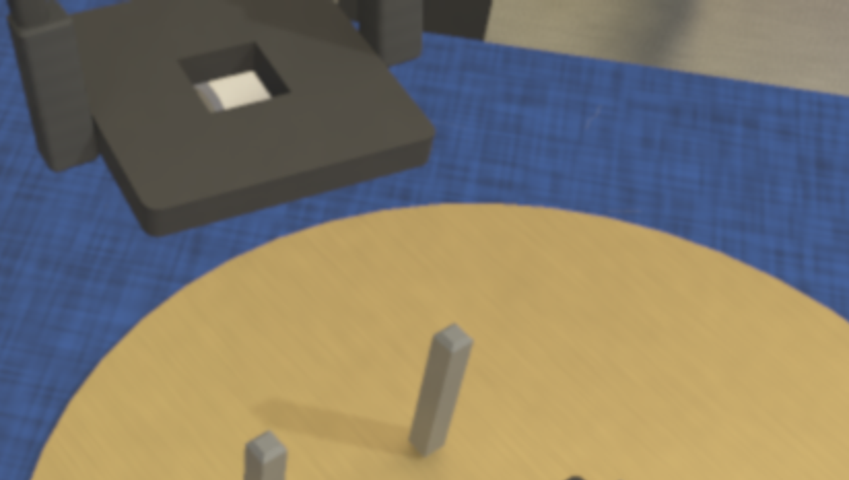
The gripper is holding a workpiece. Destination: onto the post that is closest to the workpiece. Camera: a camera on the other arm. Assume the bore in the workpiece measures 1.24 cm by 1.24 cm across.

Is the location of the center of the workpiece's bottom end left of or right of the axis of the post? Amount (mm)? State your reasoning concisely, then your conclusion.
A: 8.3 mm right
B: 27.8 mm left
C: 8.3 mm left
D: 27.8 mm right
Bottom at (231, 106), post at (266, 443)
Gap along the axis ≈ 84.8 mm
Pushed straight on, it lands at (225, 442)
Its miss has a component of 40.9 px left
Scale that way ≈ 4.92 px/mm
Offset = 40.9 / 4.92 = 8.3 mm
So: C

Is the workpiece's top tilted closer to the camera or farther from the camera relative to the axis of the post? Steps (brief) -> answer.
If it were straight, the workpiece would be seen about 50° from end-on
It's seen about 52° from end-on
Its top leans 52 - 50 = 2° farther from the camera, so its bottom points closer to the camera
So: Farther

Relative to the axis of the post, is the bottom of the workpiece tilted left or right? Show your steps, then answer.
Bottom at (231, 106)
10 mm back along its center line: (235, 46)
If it were straight, that would be at (232, 47)
The difference has a component of 3.0 px right
At about 7.25 px/mm, that's 3.0 / 7.25 = 0.4 mm
Its top leans asin(0.4 / 10) = 2° that way, so its bottom points left
So: Left

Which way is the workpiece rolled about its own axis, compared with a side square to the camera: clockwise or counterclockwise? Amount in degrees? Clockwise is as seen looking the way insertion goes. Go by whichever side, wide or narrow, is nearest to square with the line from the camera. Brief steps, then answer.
Across its bottom, its midline runs from (91, 140) to (363, 73)
Square to the camera, that would run from (82, 96) to (380, 116)
So it's rolled about 26° counterclockwise
So: 26° counterclockwise

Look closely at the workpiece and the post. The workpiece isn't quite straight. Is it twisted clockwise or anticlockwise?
clockwise
